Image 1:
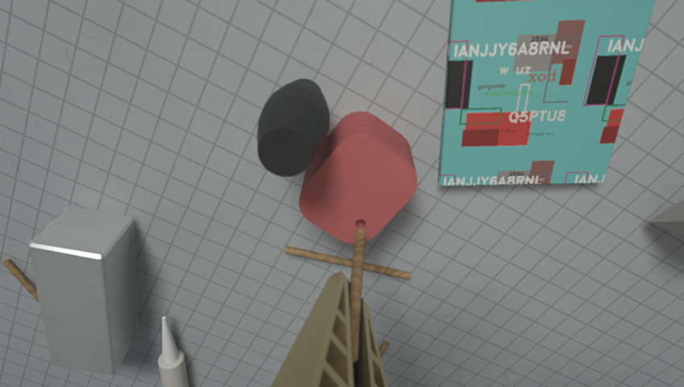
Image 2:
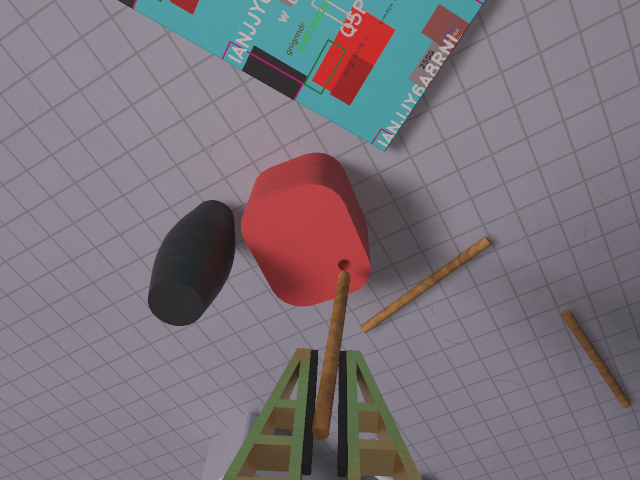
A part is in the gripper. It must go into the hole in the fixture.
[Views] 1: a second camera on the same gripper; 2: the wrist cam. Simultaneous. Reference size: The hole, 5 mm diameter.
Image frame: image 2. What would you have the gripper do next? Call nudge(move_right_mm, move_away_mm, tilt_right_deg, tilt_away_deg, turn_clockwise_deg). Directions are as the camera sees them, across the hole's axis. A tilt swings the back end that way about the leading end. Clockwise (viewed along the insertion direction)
nudge(0.0, 0.0, 5, 0, 0)
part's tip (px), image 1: (360, 232)
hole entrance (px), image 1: (360, 223)
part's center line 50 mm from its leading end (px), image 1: (353, 311)
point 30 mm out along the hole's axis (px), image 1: (360, 267)
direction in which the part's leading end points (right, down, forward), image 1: [0.08, -0.43, 0.90]
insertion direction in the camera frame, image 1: [0.04, -0.50, 0.86]
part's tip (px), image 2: (344, 275)
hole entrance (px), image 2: (344, 265)
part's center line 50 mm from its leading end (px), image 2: (328, 375)
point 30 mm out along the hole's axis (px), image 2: (344, 316)
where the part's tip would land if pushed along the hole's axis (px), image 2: (344, 265)
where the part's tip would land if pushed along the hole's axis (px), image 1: (360, 223)
